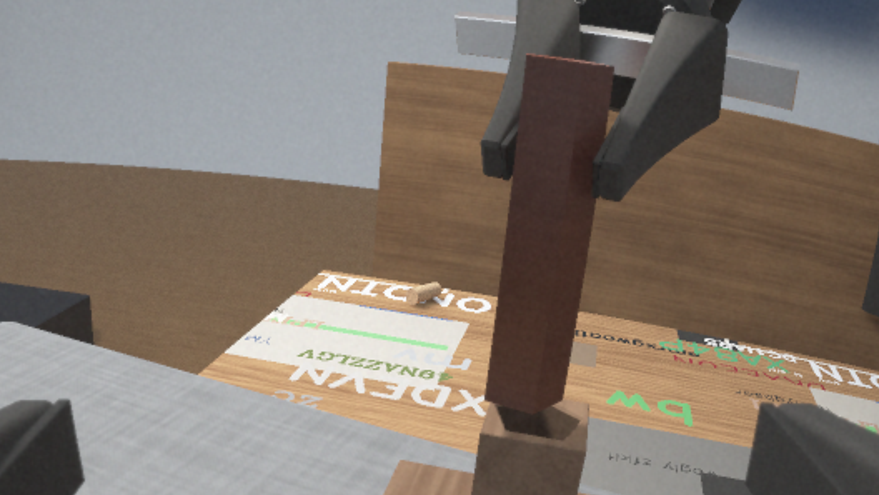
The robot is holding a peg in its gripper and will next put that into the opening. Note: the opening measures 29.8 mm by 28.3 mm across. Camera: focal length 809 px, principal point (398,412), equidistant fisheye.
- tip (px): (520,394)
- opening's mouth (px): (537,417)
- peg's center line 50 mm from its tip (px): (542,245)
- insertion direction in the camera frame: [-0.08, 0.89, 0.46]
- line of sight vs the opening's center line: 63.6°
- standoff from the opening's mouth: 10 mm
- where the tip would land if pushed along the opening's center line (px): (515,422)
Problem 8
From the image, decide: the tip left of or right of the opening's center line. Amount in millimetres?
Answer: left, 7 mm
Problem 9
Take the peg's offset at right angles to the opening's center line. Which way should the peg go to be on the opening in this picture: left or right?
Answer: right
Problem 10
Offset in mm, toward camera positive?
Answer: 7 mm
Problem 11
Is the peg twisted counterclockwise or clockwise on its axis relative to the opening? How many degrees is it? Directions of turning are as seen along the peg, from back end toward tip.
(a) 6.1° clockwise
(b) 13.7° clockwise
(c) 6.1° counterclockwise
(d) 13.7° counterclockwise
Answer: b
